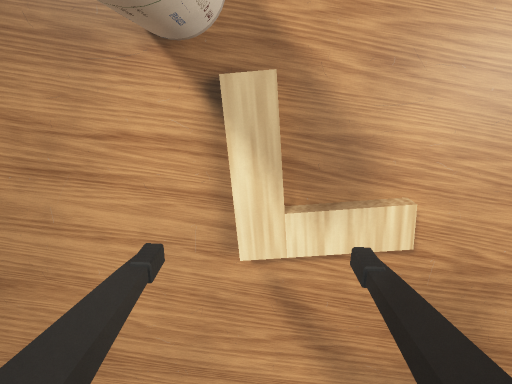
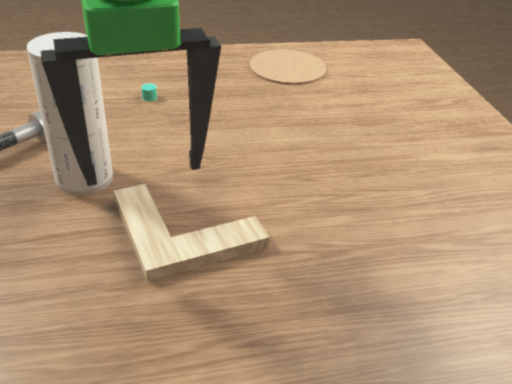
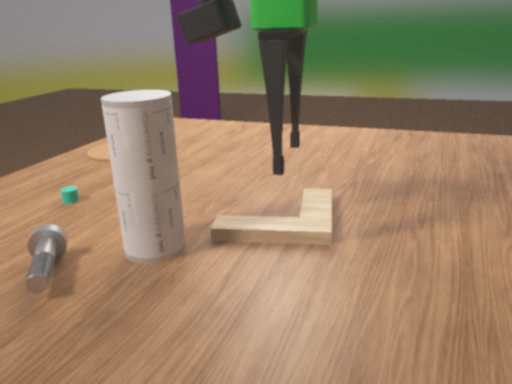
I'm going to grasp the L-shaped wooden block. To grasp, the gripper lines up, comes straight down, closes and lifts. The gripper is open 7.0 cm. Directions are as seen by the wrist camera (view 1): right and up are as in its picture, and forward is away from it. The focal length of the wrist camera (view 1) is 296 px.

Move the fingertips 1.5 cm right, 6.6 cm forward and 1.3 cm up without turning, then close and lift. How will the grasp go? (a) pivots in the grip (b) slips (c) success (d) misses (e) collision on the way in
e

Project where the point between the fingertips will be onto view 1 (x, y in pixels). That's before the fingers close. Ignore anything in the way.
[281, 209]

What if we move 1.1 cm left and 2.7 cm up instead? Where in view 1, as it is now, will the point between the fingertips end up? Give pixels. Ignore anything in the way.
[226, 182]
